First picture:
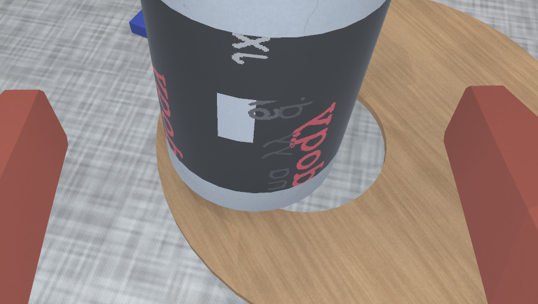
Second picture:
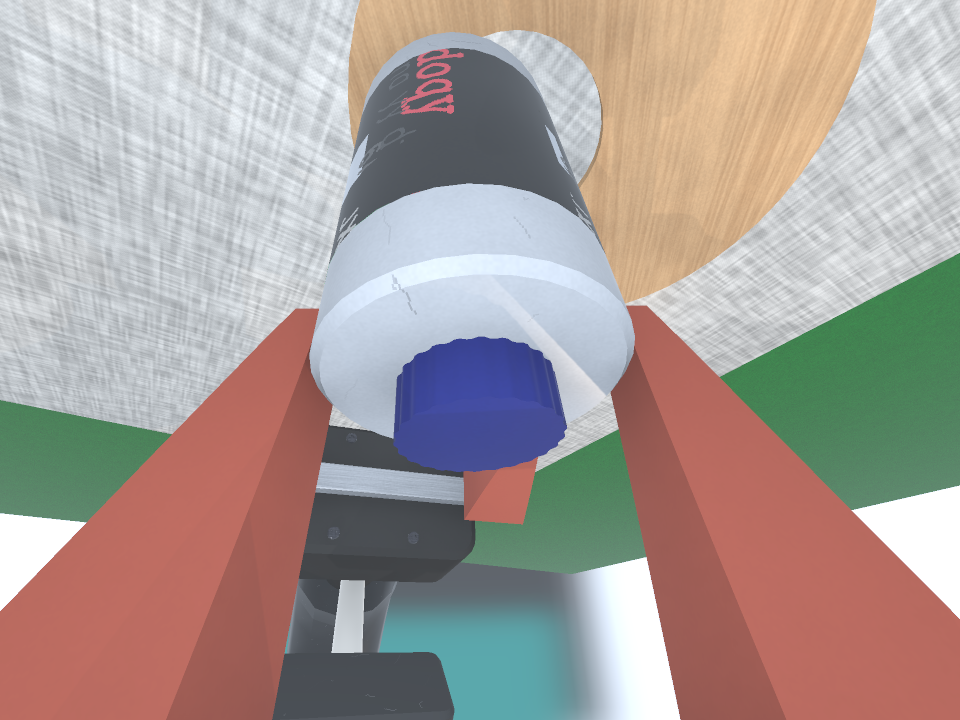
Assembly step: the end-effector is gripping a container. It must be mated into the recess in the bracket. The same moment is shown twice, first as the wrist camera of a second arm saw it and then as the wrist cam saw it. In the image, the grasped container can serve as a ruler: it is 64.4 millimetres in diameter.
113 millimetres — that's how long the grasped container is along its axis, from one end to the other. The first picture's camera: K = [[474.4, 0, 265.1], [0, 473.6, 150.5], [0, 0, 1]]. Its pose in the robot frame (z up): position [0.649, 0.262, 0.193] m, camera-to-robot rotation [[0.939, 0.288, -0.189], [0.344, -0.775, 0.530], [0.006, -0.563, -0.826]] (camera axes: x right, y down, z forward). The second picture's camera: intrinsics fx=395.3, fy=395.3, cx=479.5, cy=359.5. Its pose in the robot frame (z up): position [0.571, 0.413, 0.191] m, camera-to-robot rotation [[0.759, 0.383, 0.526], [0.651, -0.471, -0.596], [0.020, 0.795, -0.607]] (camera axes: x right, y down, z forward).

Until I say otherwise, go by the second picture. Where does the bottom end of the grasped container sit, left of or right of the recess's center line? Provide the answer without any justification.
Left

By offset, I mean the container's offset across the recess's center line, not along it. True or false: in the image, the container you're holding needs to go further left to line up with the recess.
False

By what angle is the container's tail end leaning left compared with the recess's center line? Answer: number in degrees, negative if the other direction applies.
-3

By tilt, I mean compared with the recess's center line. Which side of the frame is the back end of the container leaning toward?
Right

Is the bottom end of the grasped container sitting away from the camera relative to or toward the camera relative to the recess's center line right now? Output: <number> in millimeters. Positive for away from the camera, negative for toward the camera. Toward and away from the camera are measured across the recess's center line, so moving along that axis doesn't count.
-4

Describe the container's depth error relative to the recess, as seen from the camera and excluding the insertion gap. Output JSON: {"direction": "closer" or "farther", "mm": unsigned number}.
{"direction": "closer", "mm": 4}

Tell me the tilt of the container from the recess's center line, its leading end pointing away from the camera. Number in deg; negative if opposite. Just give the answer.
-2

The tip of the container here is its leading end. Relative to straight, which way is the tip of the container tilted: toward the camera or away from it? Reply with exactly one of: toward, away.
toward
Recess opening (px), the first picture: (301, 136)
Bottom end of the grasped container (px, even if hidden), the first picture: (252, 138)
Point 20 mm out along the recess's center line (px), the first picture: (305, 104)
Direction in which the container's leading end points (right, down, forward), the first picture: [-0.07, 0.56, 0.83]
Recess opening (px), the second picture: (509, 145)
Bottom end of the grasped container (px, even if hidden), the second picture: (456, 144)
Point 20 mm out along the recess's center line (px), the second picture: (513, 173)
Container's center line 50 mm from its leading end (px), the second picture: (463, 231)
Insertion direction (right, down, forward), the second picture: [-0.02, -0.79, 0.61]
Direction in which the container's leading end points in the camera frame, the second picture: [-0.08, -0.81, 0.58]
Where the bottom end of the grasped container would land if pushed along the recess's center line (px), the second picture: (456, 138)
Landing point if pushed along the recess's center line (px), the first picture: (252, 145)

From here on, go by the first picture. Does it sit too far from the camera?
No.

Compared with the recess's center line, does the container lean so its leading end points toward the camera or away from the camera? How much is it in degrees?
0 deg

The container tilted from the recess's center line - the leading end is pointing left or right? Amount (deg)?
Left, 4 deg

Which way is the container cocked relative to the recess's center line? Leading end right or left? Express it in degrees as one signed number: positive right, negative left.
-4
